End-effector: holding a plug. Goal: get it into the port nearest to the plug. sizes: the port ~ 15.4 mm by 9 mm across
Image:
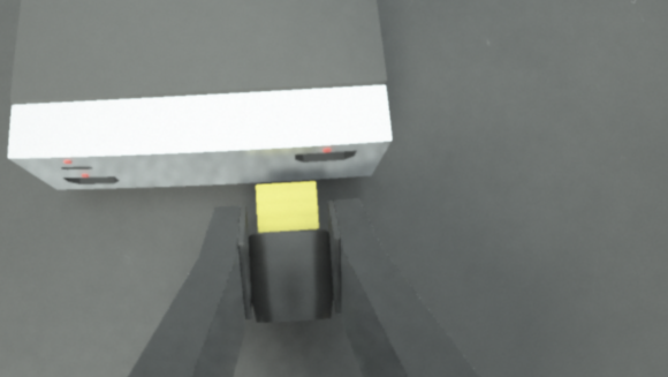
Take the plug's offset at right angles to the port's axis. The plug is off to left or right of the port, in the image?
Left
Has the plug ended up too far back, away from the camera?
Yes
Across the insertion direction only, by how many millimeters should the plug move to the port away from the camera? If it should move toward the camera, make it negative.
-4 mm
